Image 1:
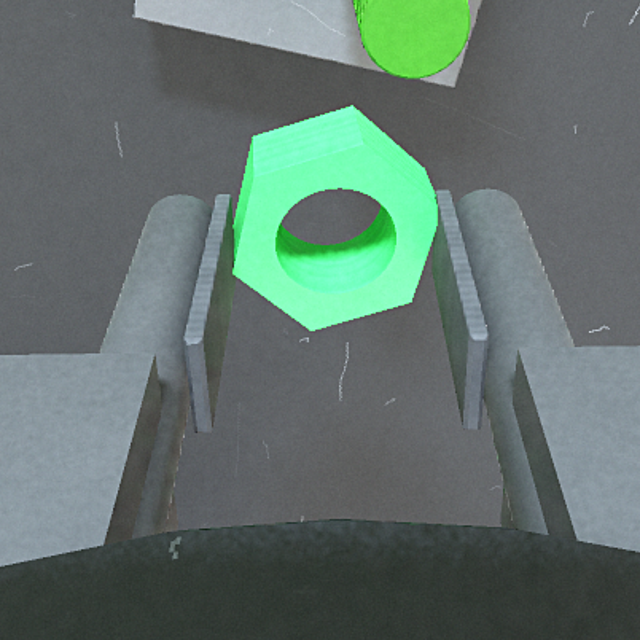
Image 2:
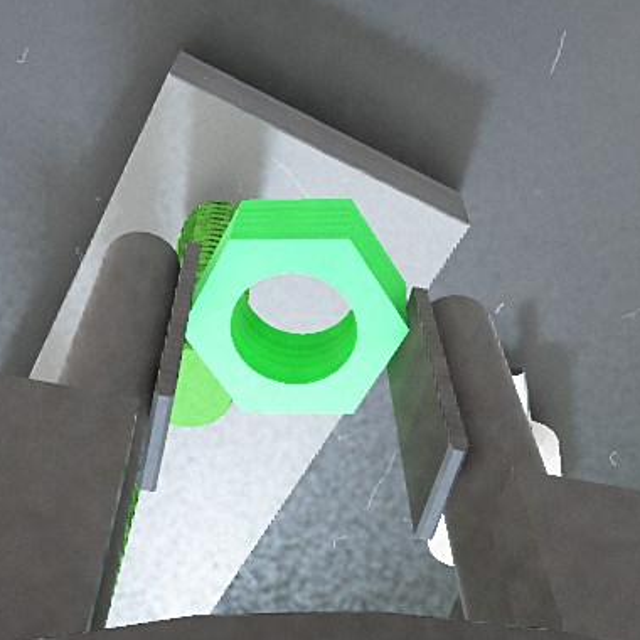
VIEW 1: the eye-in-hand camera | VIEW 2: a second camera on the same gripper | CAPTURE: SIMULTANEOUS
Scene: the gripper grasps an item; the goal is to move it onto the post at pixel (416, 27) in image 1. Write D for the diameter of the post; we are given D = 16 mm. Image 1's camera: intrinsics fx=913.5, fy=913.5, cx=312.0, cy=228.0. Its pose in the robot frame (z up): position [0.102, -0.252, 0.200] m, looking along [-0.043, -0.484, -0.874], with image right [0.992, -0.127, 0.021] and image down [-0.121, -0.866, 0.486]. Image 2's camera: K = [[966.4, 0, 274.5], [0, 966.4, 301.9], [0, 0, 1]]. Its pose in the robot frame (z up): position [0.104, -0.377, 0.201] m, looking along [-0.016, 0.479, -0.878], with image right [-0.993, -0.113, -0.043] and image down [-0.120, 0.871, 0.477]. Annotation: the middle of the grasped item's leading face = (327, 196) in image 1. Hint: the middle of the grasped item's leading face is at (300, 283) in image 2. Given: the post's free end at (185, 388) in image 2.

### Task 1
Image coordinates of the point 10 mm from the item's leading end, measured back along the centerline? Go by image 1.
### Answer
(333, 229)
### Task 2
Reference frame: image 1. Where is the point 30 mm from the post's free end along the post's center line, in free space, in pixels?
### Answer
(448, 107)
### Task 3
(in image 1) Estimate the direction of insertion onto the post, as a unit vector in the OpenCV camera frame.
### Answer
[-0.02, -0.49, 0.87]
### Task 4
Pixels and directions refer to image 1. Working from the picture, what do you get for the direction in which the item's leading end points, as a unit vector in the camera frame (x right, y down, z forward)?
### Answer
[-0.07, -0.49, 0.87]
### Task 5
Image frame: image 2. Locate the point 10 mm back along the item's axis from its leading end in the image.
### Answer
(295, 317)
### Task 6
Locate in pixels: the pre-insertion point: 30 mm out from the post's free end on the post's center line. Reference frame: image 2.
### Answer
(156, 518)
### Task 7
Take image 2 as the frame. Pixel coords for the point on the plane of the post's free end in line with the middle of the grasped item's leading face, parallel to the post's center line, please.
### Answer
(300, 271)
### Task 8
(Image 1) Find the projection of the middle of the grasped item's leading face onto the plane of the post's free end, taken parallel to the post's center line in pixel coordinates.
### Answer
(326, 185)
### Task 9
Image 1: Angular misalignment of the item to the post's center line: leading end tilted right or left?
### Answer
Left
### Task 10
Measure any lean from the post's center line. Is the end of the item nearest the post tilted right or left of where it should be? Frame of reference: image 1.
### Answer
left
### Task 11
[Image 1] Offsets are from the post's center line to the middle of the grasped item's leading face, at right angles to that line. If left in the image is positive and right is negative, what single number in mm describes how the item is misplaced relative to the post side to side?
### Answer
+17.2 mm
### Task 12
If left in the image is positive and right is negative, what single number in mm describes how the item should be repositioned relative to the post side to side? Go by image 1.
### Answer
-17.2 mm
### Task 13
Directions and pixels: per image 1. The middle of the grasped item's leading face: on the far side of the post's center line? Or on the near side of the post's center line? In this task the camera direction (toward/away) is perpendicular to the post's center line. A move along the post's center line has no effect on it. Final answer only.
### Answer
Far side
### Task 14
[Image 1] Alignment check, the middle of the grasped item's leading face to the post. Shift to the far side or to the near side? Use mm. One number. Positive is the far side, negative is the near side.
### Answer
-21.2
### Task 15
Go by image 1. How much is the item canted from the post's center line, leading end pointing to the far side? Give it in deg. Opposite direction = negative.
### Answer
-1
